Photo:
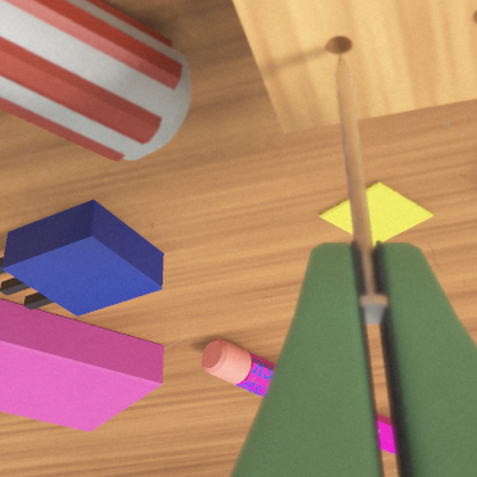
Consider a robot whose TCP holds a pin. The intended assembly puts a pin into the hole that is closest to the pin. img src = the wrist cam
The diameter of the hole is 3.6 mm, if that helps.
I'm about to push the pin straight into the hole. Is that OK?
Yes. It's lined up and straight, so slide it straight in.
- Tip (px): (340, 55)
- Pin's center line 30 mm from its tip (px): (364, 251)
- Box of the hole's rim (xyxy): [325, 36, 352, 55]
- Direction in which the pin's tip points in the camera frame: [0.00, -0.76, 0.65]
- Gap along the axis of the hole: 1.9 mm
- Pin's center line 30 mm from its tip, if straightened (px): (364, 251)
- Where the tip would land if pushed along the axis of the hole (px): (339, 45)
